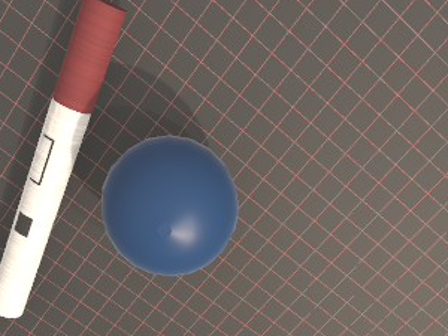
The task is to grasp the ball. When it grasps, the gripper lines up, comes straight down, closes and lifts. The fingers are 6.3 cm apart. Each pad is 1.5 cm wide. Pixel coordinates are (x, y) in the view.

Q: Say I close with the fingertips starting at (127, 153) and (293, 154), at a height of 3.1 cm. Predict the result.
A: A finger hits the ball on the way in.
